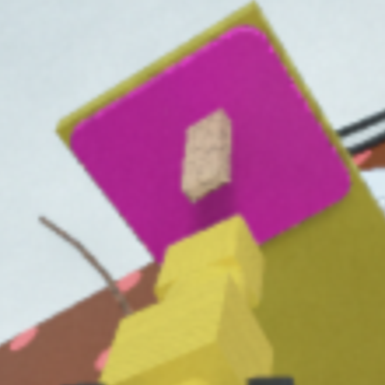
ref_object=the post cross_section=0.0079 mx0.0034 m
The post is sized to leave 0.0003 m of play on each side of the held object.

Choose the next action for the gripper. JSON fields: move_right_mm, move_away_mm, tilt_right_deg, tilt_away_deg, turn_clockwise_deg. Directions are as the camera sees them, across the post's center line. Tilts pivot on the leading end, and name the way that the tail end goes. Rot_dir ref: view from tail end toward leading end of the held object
{"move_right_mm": -2.7, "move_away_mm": -2.8, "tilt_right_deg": 4, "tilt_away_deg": 5, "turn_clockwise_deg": -5}
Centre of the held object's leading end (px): [216, 254]
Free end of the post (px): [205, 186]
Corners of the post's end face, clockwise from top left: [187, 191], [217, 173], [223, 182], [193, 199]
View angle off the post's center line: 25°
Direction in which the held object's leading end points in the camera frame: [0.00, -0.53, 0.85]
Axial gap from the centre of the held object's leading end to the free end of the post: 19.5 mm
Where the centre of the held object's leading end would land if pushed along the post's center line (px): [219, 202]
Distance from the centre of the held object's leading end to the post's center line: 3.9 mm
